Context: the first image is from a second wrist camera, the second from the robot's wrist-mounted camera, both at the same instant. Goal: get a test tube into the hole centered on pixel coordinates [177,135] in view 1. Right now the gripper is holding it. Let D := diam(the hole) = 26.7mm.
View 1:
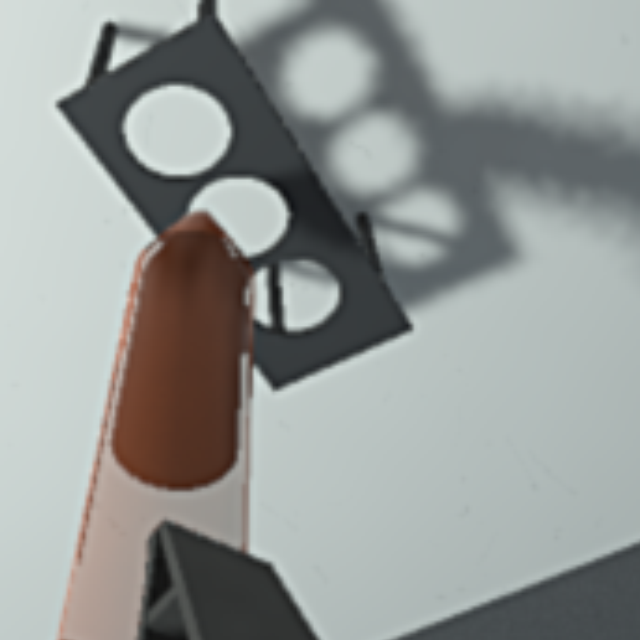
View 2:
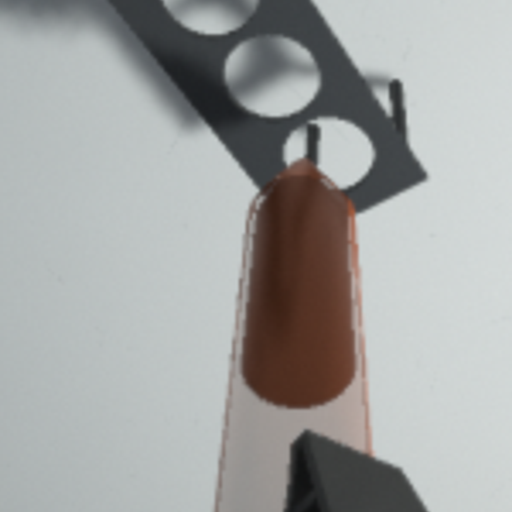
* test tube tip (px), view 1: x=200, y=221
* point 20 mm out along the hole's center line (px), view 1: x=173, y=174
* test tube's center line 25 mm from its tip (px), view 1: x=193, y=284
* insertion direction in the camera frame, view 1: [0.00, -0.53, 0.85]
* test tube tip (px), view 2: x=302, y=168
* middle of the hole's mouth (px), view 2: x=328, y=158
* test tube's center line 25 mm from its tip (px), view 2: x=301, y=224
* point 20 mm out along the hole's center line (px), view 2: x=326, y=197
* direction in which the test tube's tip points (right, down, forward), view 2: [-0.04, -0.52, 0.85]
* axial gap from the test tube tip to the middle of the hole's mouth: 22.8 mm
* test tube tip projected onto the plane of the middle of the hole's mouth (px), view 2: x=306, y=125
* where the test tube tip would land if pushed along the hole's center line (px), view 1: x=202, y=173

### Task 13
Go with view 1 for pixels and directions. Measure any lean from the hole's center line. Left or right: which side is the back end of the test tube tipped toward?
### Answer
Left

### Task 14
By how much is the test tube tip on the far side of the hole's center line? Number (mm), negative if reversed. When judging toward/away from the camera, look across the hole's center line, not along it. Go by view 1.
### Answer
+10.6

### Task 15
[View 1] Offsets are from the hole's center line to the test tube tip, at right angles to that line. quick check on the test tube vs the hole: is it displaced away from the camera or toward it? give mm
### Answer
away from the camera, 10.6 mm

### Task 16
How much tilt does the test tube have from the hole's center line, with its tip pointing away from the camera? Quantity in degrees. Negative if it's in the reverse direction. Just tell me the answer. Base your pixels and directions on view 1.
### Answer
-1

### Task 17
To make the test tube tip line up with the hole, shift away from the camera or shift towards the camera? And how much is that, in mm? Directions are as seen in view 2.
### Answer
10.5 mm away

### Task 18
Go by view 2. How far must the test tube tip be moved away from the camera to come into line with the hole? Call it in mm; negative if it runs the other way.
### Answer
+10.5
